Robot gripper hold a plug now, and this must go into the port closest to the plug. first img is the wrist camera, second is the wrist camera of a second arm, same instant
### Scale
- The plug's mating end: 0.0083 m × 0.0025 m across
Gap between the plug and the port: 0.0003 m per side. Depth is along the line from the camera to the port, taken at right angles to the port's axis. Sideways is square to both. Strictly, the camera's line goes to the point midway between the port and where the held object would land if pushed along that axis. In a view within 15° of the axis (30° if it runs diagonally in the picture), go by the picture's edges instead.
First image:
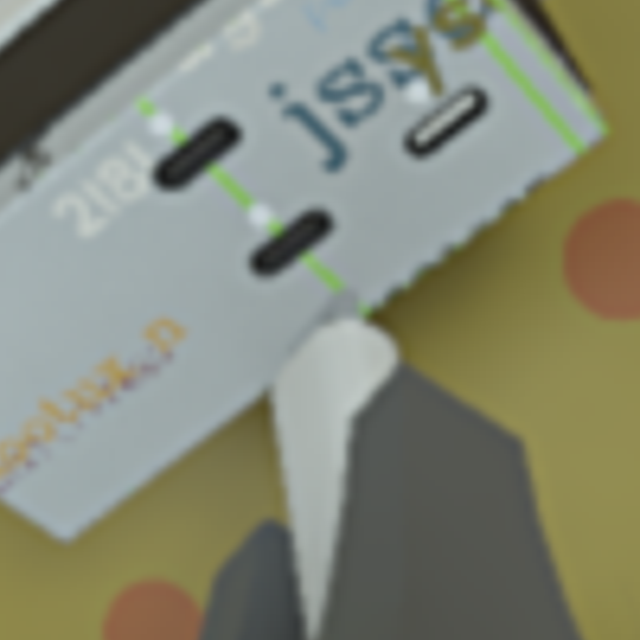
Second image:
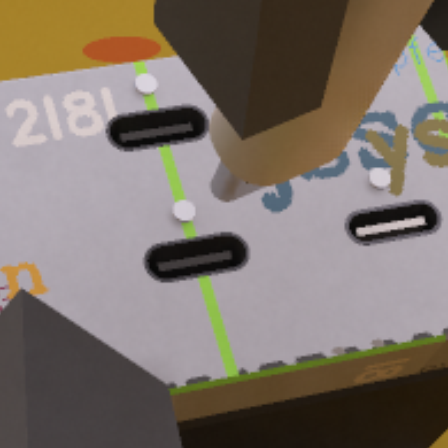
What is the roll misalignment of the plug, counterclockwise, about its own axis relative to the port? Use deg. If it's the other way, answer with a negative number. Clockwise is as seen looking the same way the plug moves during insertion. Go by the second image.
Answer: 14
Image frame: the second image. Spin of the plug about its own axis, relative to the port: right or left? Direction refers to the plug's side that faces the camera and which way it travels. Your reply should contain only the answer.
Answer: right
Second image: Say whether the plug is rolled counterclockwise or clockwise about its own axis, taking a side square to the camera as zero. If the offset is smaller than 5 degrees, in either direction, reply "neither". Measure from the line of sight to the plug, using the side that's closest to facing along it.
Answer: clockwise
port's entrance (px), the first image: (291, 243)
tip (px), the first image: (323, 323)
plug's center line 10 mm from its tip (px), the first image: (338, 393)
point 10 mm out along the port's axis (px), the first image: (302, 302)
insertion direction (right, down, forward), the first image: [-0.23, -0.56, 0.79]
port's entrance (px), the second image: (197, 257)
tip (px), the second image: (255, 175)
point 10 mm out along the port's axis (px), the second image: (222, 206)
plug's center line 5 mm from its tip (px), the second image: (271, 146)
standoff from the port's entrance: 1.5 cm
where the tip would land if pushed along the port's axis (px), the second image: (215, 253)
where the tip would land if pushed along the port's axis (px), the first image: (304, 232)
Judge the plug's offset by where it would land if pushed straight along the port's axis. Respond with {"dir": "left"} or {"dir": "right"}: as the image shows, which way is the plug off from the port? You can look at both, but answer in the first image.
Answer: {"dir": "right"}
